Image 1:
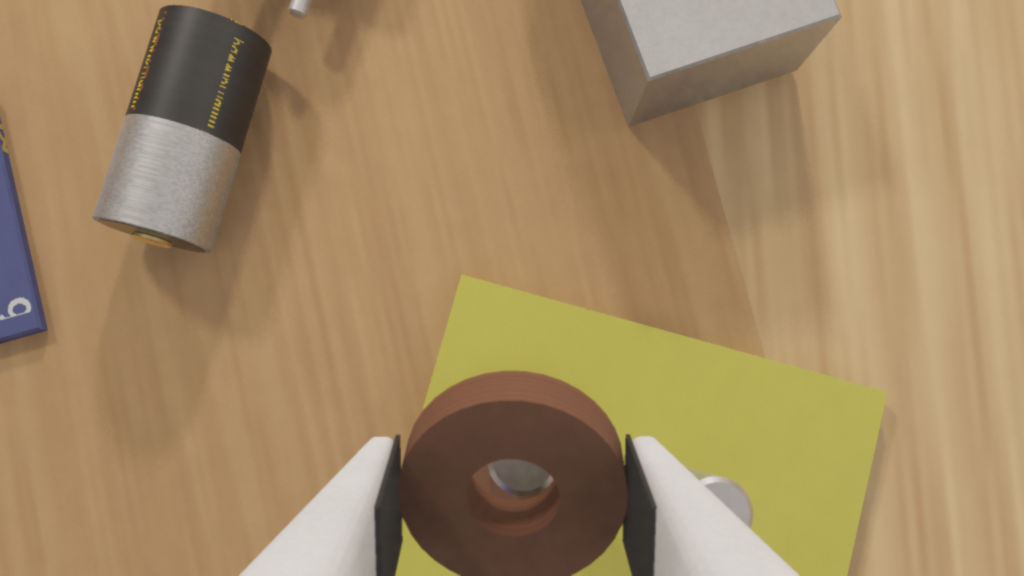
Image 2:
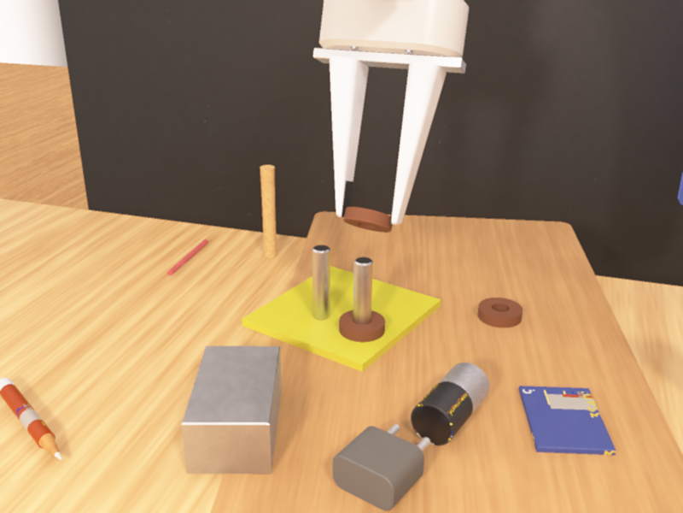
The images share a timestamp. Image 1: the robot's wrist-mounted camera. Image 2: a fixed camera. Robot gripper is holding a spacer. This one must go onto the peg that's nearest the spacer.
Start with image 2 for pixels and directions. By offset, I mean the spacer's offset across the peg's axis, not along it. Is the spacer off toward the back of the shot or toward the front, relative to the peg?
Toward the front

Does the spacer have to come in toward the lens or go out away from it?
out

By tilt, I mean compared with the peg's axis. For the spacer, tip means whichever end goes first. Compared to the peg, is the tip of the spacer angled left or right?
Left.

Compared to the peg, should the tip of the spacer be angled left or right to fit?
Right.

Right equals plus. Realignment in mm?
-1.7 mm

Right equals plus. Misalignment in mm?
1.7 mm

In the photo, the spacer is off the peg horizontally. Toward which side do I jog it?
The left side

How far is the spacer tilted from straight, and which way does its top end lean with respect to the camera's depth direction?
31 degrees, top end away from the camera

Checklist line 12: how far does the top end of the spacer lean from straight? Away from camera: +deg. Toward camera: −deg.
31°

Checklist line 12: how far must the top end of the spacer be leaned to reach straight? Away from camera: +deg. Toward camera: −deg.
-31°
